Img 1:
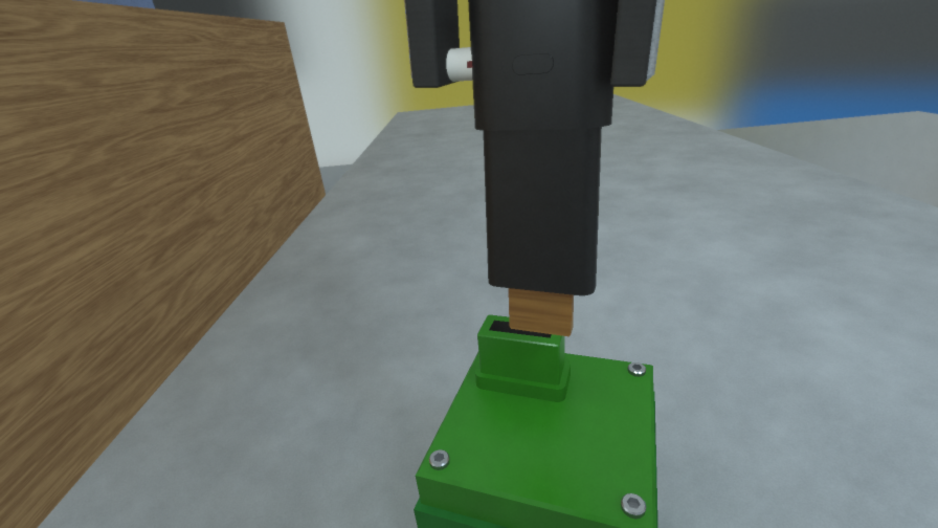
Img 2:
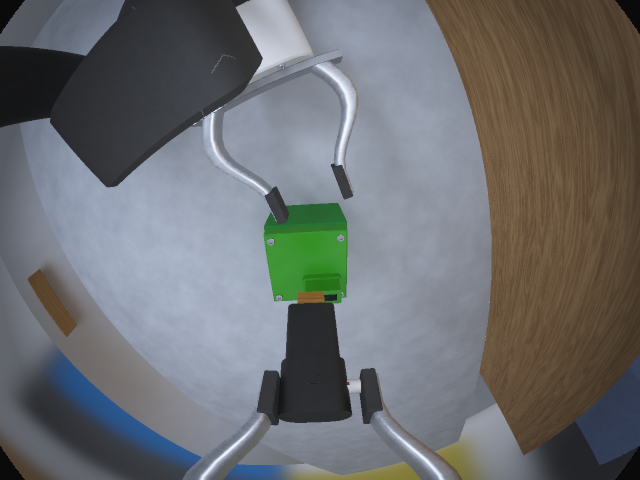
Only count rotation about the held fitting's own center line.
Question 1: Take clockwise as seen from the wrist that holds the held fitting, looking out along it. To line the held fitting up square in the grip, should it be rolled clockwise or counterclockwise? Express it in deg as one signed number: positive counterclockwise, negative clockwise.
+1.5

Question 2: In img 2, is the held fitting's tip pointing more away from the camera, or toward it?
away

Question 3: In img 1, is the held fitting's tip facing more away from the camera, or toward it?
away
